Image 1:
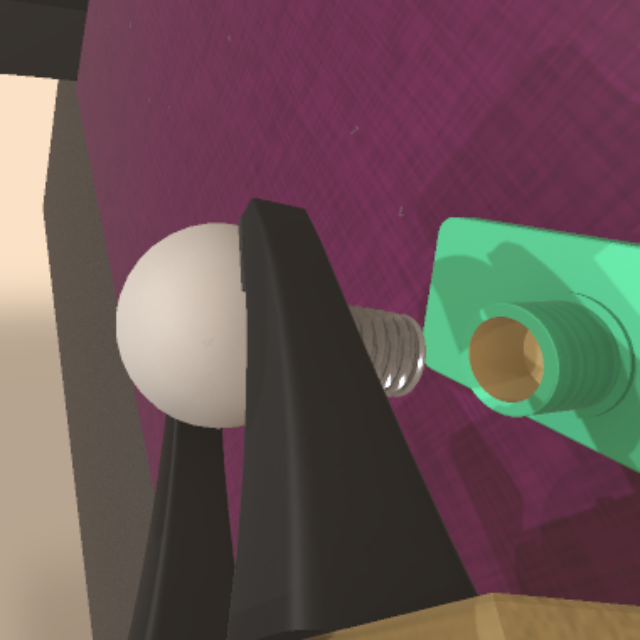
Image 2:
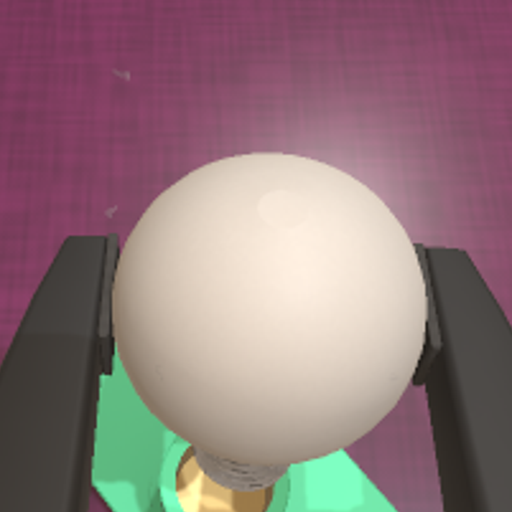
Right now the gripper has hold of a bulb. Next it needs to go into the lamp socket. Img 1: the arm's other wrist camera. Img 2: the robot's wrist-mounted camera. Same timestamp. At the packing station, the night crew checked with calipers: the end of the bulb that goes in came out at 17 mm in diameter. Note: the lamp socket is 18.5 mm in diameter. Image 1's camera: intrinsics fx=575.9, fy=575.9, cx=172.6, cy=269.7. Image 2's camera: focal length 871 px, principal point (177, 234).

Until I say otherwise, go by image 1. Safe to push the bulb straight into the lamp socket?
Not yet. Swing the bulb's rear end 12.7 deg down in the image and 6.3 deg toward the camera, pivoting on its leading end. Shift the bulb 2 mm down in the image. Then push it straight in.
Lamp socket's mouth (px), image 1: (503, 359)
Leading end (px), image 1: (401, 356)
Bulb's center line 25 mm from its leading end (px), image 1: (286, 336)
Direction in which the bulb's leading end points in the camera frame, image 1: [0.97, 0.18, 0.18]
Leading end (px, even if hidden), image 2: (242, 443)
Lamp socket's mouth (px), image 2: (224, 481)
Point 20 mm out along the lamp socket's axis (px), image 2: (232, 463)
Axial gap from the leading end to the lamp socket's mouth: 27 mm
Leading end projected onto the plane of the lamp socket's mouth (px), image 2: (231, 470)
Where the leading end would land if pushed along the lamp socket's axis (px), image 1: (502, 348)
